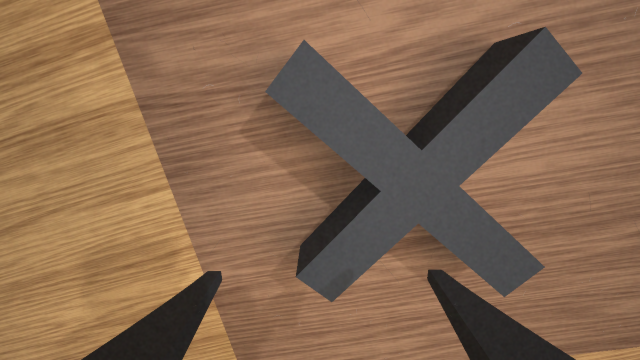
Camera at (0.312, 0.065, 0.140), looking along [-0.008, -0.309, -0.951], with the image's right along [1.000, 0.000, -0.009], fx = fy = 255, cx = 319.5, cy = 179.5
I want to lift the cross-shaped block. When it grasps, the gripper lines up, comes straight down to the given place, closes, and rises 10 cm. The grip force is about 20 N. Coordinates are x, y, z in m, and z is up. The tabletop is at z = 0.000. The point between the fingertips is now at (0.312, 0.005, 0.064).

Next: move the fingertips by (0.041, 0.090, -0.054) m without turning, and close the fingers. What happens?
The fingers miss it, and close on air.

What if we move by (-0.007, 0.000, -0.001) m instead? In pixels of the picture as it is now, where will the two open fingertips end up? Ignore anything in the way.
(204, 273) and (408, 272)

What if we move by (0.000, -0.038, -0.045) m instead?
(259, 278) and (387, 278)

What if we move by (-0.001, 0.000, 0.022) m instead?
(186, 328) and (455, 328)

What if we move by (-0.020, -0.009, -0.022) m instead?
(197, 259) and (360, 258)

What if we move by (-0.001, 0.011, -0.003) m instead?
(218, 242) and (425, 240)

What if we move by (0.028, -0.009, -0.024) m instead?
(304, 256) and (466, 255)

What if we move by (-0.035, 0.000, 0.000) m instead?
(125, 274) and (329, 273)

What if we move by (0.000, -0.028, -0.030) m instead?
(250, 282) and (396, 281)
